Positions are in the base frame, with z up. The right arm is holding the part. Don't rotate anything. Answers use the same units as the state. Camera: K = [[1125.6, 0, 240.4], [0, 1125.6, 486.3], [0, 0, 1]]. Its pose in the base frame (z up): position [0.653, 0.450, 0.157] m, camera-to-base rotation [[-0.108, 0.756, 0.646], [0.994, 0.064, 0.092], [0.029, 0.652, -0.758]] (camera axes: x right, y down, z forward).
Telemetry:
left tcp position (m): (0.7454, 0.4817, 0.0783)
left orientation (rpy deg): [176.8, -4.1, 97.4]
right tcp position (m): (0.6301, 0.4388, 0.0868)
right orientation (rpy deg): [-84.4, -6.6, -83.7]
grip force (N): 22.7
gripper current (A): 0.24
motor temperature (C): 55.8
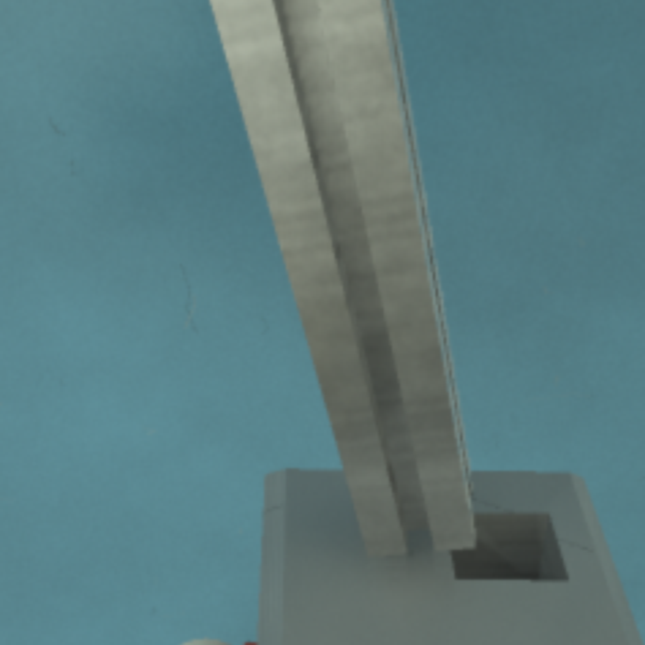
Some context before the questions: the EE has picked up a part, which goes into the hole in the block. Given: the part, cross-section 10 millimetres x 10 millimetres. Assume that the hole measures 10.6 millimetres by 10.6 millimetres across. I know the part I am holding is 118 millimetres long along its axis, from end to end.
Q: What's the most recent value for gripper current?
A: 0.24 A
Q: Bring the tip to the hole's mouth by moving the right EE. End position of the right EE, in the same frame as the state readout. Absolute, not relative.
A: (0.6324, 0.4474, 0.0883)
